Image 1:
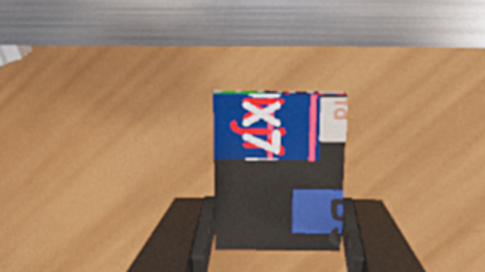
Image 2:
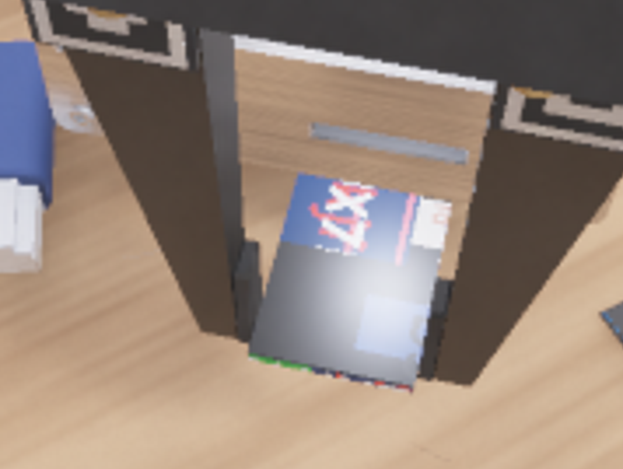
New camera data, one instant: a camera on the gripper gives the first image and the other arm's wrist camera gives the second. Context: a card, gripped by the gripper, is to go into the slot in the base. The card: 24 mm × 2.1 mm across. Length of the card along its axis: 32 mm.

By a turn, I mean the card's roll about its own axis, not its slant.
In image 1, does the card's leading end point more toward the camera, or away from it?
Toward
